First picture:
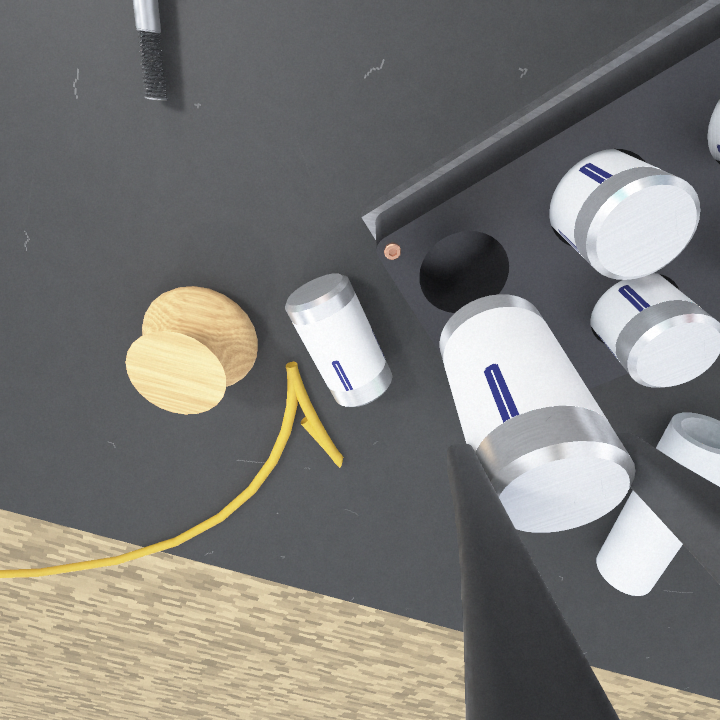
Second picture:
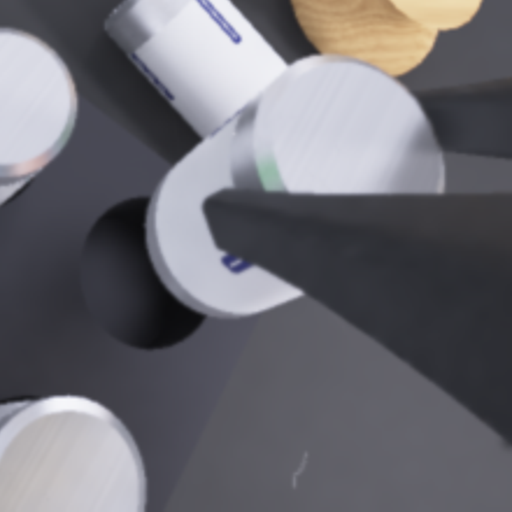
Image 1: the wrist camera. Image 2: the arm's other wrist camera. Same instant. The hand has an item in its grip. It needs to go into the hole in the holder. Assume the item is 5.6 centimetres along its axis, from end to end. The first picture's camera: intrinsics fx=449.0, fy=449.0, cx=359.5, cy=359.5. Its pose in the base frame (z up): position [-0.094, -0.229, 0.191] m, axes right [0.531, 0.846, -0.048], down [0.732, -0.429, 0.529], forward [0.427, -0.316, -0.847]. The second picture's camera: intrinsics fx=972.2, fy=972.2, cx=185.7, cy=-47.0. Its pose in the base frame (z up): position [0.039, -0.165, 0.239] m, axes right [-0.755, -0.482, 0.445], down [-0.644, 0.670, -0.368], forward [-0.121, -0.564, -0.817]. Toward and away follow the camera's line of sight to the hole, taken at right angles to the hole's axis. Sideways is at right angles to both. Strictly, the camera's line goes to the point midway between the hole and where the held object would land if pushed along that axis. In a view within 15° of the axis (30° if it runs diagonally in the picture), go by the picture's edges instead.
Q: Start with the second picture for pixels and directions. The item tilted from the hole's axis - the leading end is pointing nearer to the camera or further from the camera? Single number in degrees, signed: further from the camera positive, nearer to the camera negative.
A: +3
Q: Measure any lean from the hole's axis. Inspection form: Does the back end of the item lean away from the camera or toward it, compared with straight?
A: The back end leans 3° toward the camera.
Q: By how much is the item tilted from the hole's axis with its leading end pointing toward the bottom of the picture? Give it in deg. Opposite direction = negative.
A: +4
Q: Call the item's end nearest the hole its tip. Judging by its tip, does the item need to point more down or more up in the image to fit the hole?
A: up
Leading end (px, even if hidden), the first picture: [489, 334]
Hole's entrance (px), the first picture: [463, 274]
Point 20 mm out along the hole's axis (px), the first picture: [474, 300]
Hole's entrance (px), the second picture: [150, 270]
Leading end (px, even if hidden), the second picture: [219, 235]
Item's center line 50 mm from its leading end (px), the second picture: [340, 160]
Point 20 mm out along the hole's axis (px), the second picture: [185, 256]
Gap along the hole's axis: 39.1 mm
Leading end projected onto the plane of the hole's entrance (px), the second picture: [145, 266]
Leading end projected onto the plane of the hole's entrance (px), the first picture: [465, 277]
